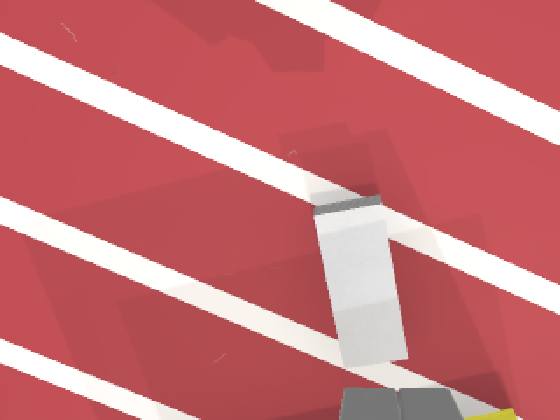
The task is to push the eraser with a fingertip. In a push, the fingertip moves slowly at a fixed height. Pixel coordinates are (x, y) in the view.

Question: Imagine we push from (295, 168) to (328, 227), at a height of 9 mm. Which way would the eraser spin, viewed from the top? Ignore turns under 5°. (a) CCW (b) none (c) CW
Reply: b
